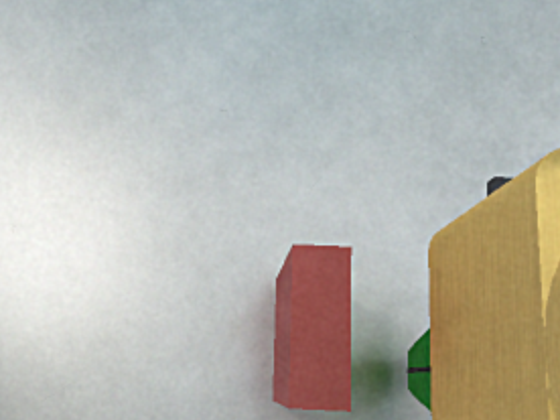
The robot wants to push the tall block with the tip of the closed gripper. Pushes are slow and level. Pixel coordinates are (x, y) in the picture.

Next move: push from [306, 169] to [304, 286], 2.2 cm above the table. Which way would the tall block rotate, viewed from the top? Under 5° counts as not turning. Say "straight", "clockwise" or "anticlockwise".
straight
